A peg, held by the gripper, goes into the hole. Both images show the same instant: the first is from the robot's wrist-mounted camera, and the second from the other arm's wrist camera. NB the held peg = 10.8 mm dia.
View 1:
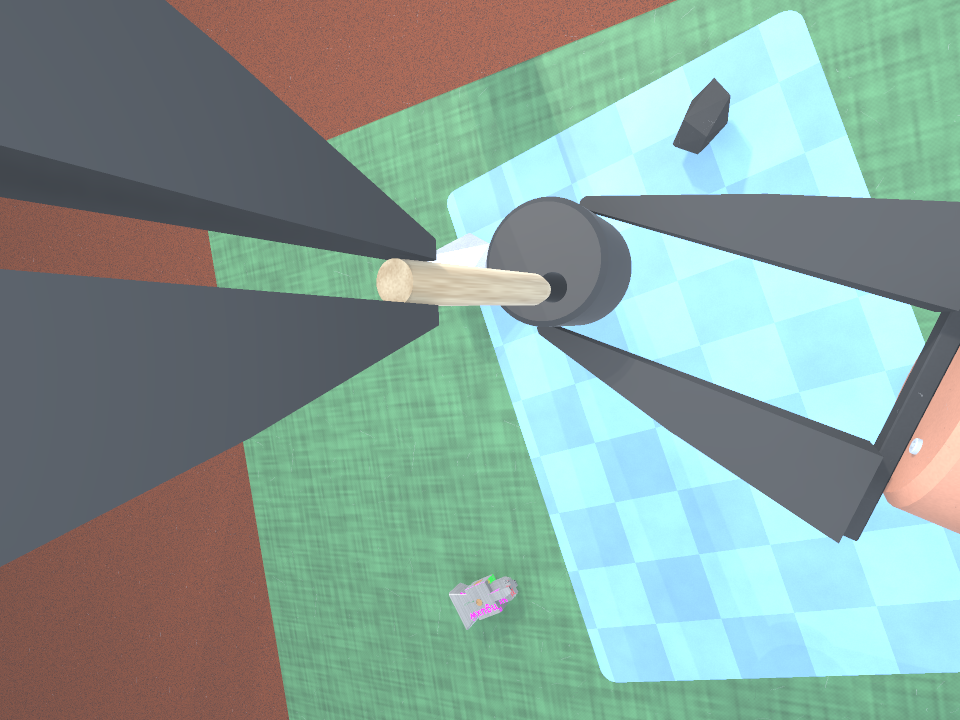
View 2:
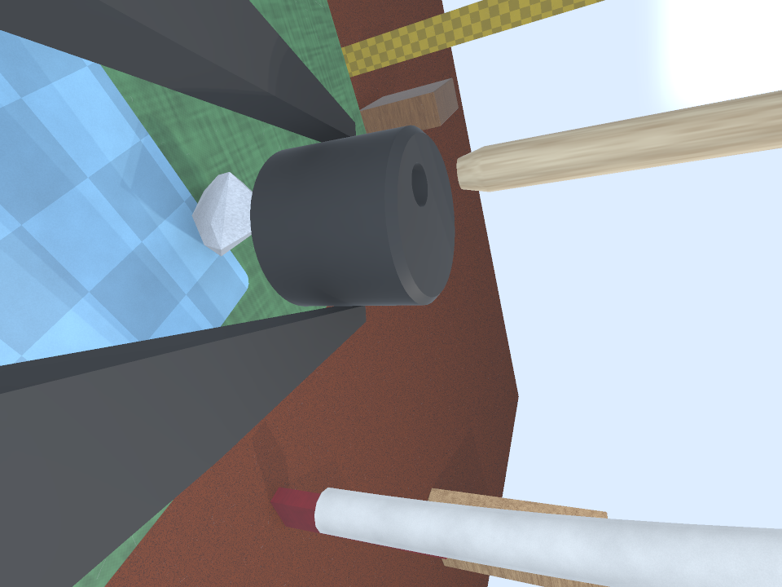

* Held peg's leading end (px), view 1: (540, 289)
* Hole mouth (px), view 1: (552, 287)
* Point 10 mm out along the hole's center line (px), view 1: (542, 286)
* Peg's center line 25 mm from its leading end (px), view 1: (507, 288)
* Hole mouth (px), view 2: (420, 185)
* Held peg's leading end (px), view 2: (460, 173)
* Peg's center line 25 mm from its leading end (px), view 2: (569, 155)
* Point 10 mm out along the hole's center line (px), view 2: (457, 180)
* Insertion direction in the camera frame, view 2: [-0.90, 0.02, 0.43]
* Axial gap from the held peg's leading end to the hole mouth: 10.8 mm
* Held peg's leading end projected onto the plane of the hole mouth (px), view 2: (419, 179)
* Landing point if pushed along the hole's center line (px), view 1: (551, 291)

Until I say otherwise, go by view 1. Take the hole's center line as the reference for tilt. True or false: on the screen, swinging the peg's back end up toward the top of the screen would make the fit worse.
False

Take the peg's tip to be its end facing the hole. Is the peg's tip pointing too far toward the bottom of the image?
No

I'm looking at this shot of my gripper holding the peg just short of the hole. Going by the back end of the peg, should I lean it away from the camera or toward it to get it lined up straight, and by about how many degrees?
Toward the camera, 4°

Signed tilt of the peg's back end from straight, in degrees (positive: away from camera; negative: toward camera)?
+4°

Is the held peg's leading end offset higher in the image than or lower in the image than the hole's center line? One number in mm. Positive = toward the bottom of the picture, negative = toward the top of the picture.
1.4

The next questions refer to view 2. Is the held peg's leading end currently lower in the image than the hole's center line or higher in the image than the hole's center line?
Higher

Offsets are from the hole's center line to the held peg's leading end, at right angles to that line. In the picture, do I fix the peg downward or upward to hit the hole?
Fix it downward in the picture.
